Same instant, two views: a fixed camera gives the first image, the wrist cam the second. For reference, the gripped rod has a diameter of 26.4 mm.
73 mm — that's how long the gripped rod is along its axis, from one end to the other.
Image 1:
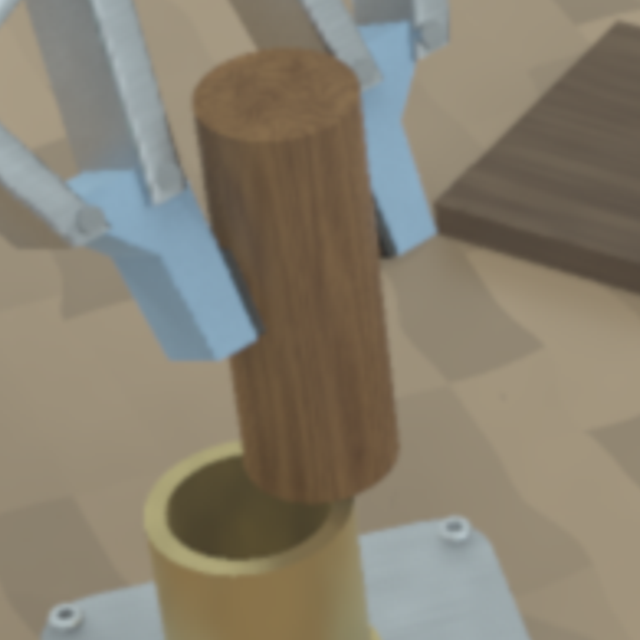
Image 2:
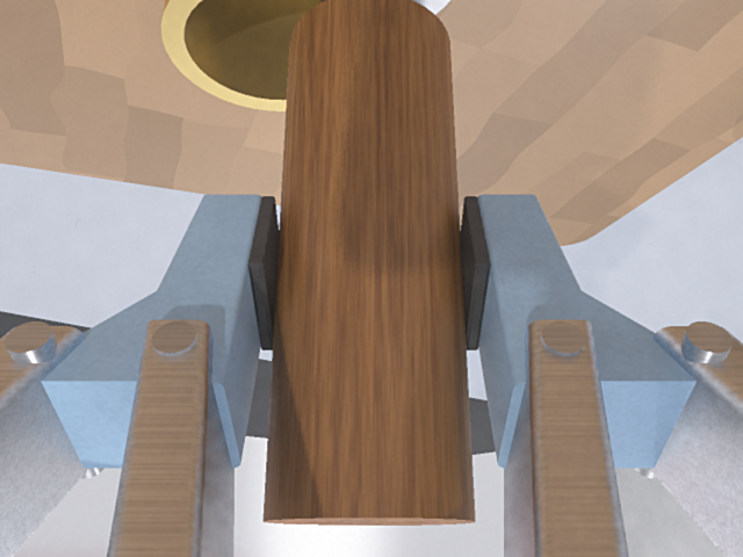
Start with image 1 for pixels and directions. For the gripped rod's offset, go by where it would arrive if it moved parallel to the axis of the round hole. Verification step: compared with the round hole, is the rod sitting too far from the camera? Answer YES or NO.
YES

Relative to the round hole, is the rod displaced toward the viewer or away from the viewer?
Away from the viewer

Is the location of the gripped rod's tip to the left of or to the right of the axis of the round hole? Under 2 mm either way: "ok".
Right

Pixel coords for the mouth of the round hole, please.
(249, 505)

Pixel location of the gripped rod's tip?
(321, 452)

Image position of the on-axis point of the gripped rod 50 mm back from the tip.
(291, 213)

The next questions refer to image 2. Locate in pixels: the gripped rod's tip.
(370, 52)

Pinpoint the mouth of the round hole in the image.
(270, 48)

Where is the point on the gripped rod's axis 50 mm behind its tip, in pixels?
(369, 344)

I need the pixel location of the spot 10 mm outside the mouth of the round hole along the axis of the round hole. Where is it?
(267, 98)

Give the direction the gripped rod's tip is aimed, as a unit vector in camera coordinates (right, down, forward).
[0.00, -0.93, 0.37]

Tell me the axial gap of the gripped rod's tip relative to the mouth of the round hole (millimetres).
1 mm

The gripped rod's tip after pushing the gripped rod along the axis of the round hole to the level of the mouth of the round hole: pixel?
(370, 47)

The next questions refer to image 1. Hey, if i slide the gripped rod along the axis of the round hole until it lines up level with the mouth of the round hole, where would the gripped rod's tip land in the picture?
(322, 457)

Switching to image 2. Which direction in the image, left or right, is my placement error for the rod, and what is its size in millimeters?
Right, 16 mm

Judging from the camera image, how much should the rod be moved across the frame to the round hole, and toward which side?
16 mm toward the left
